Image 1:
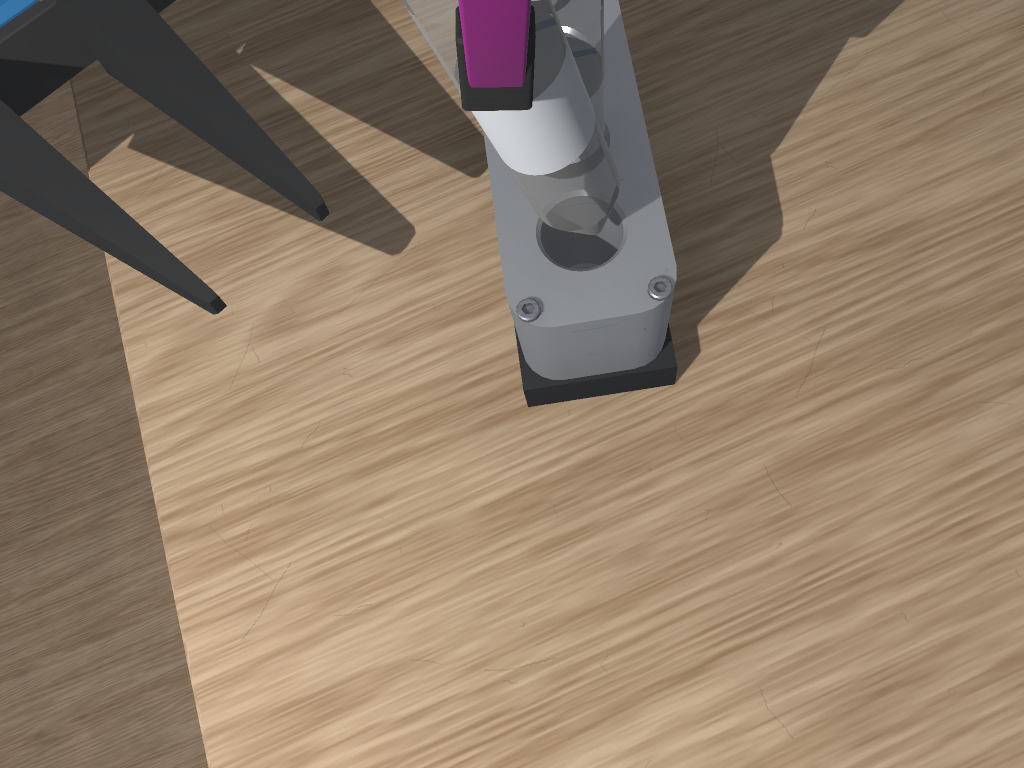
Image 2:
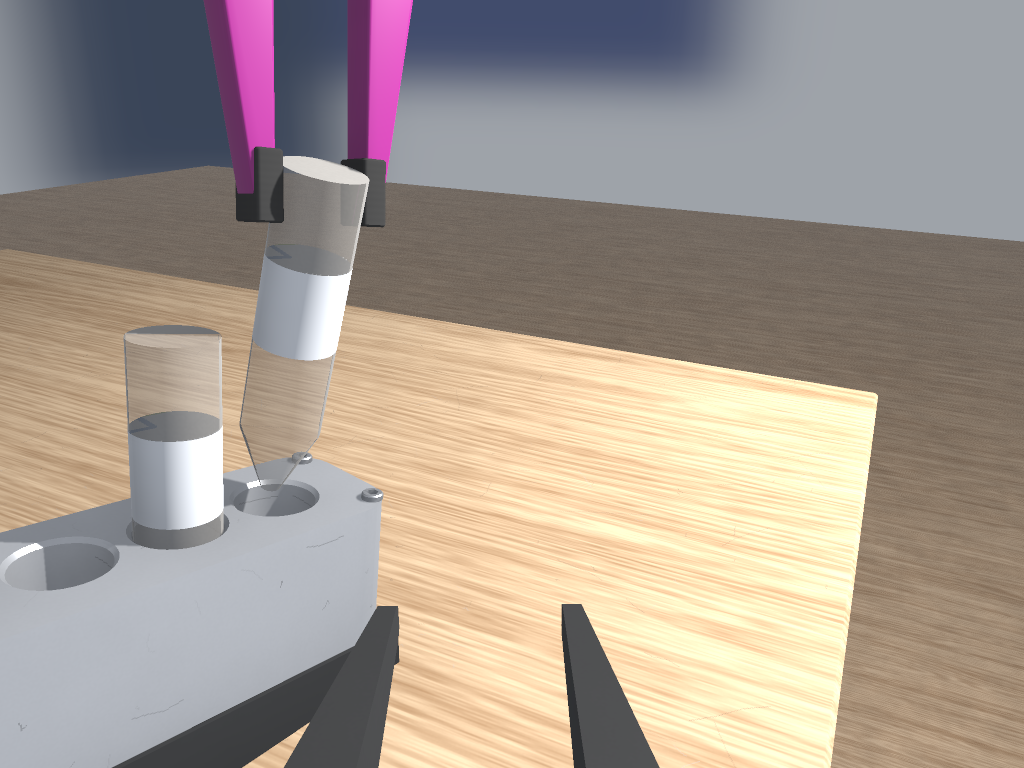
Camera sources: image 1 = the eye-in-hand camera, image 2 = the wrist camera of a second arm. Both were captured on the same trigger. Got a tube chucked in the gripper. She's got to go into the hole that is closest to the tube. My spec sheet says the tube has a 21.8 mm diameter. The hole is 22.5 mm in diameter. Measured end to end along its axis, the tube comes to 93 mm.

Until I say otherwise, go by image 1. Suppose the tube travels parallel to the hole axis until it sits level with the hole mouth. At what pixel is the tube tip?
(593,229)

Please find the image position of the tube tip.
(593,225)

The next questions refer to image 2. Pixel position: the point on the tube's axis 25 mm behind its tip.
(283,410)

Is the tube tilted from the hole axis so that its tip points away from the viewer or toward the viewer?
away

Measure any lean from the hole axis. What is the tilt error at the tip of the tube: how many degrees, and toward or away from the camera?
10° away from the camera

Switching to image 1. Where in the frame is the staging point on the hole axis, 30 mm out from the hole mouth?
(577,165)

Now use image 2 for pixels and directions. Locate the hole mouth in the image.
(275,496)

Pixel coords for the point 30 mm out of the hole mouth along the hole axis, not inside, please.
(276,397)

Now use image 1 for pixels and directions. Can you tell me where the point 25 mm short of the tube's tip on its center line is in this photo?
(569,178)

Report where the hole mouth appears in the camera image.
(581,229)

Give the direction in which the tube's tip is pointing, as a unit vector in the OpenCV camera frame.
[0.32, 0.26, 0.91]

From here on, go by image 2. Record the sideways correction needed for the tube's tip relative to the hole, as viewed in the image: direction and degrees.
Right, 7°

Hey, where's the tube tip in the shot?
(270,485)

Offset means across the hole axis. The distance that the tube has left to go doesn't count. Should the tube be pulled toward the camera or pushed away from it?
pulled

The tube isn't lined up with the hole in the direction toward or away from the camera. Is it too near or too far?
Too far

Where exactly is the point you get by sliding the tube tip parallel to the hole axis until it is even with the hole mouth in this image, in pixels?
(270,492)

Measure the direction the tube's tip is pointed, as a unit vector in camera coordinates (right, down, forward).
[-0.26, 0.88, 0.40]

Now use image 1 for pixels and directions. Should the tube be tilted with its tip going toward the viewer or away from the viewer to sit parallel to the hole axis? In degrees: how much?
toward, 2°

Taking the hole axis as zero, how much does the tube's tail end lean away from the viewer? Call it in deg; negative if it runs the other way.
-2

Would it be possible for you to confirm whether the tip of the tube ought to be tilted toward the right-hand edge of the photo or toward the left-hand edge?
It ought to be tilted toward the left-hand edge.

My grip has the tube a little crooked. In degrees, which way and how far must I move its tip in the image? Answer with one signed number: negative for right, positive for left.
12°
